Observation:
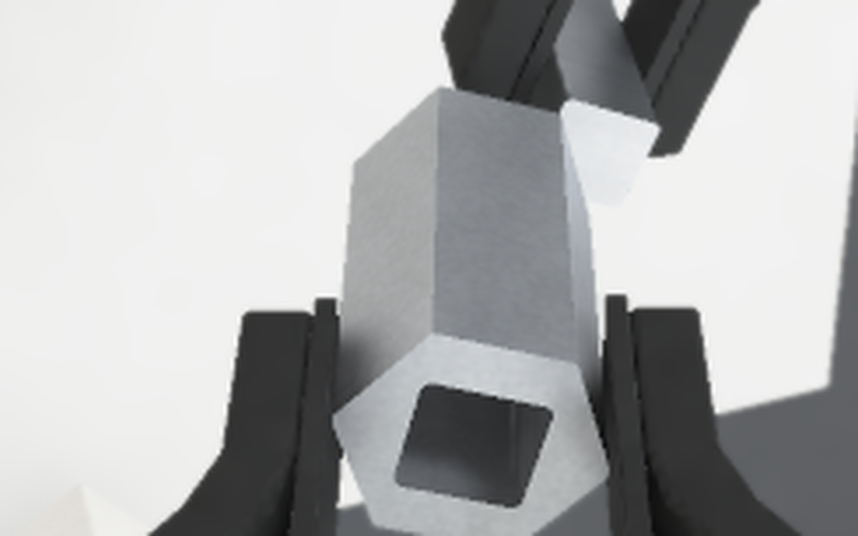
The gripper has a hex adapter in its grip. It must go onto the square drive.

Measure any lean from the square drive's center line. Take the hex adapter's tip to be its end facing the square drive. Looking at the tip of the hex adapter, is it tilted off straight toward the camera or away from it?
Away
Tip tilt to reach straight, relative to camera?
4° toward the camera.
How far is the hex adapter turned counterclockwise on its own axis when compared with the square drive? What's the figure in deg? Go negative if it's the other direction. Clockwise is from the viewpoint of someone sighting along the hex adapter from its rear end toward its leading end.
7
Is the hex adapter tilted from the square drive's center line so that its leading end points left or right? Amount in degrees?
right, 6 degrees
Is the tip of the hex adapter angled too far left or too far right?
Too far right
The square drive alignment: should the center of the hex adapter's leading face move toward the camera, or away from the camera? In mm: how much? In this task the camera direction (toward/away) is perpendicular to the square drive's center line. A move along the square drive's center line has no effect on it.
away, 5 mm
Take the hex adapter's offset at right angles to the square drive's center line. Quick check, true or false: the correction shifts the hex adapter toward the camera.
False
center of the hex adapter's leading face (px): (472, 188)
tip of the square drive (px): (593, 155)
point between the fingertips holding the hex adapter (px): (472, 355)
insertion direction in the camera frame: [-0.15, -0.63, 0.76]
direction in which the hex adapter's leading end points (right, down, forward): [-0.03, -0.61, 0.79]
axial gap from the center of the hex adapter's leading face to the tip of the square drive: 7 mm
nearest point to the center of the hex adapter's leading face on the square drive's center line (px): (607, 198)
